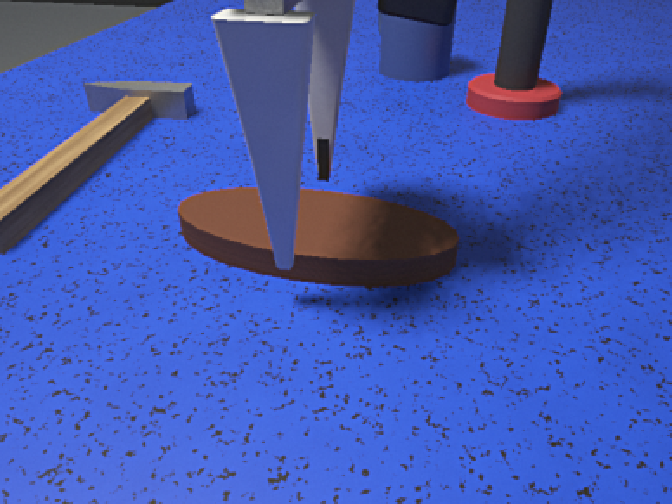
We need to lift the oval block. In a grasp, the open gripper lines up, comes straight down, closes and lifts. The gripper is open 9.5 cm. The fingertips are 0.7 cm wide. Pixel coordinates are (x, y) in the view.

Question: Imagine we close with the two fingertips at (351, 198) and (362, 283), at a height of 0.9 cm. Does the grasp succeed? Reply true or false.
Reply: true
